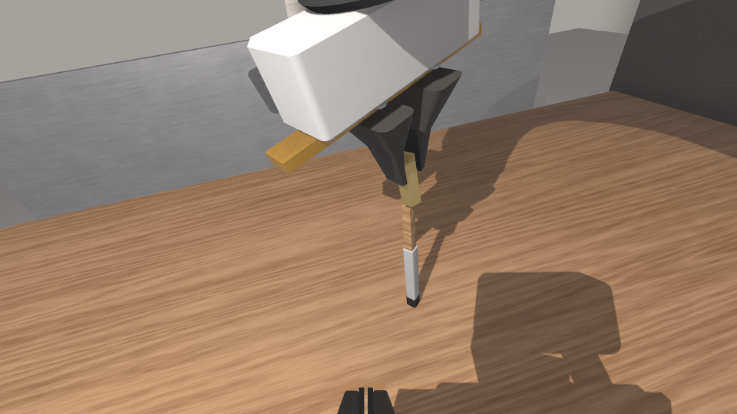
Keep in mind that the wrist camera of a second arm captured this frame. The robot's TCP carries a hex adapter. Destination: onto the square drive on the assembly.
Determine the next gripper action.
Swing the hex adapter's tail end 5° to the right and 10° away from the viewer, pivoting on its leading end. Roll it 3° clockwise, as seen from its tail end. Shift the hex adapter 2.4 mm to the left and 2.5 mm away from the viewer. Then guide it straight on.
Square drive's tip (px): [407, 205]
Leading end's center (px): [411, 199]
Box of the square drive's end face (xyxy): [400, 201, 414, 209]
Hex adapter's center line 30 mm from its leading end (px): [404, 161]
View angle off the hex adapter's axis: 44°
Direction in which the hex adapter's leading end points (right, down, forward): [0.22, 0.67, 0.71]
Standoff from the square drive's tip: 6.4 mm
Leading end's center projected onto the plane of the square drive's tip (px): [411, 207]
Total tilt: 11°
